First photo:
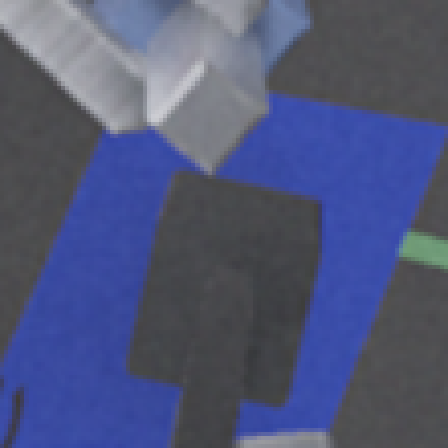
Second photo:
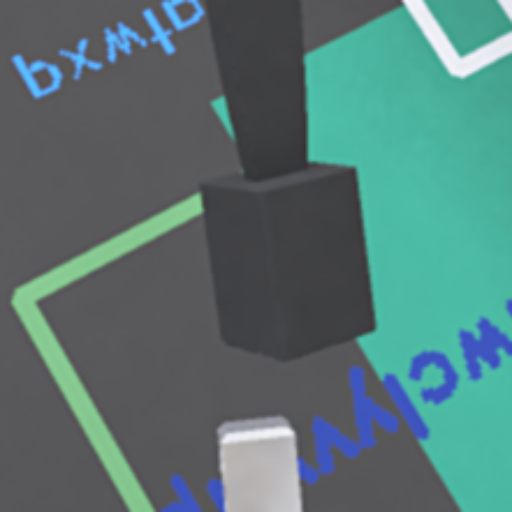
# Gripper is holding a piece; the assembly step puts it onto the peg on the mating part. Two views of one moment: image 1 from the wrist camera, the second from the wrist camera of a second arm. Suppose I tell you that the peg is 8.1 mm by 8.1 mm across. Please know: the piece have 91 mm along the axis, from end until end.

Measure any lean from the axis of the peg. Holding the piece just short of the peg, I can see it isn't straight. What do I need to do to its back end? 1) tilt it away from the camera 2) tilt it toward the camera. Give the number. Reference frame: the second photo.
1

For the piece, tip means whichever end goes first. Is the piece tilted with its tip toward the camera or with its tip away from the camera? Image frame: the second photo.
It's tilted 8° with its tip away from the camera.

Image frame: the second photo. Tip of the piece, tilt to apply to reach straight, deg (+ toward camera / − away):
8°

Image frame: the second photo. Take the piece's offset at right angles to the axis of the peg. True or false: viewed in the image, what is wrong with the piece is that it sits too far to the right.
True

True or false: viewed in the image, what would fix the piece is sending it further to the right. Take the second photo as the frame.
False

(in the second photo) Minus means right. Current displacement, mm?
-5.9 mm

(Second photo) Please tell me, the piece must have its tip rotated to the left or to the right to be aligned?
To the left.

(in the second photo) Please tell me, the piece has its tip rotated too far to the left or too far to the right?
Too far to the right.

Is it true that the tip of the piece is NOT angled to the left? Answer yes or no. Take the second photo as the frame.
yes

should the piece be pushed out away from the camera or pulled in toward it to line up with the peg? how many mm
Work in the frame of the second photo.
pulled in toward the camera, 8.7 mm

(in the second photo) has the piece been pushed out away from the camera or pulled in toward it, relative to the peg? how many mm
pushed out away from the camera, 8.7 mm

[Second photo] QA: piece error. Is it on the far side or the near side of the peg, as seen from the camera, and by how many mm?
Far side, 8.7 mm
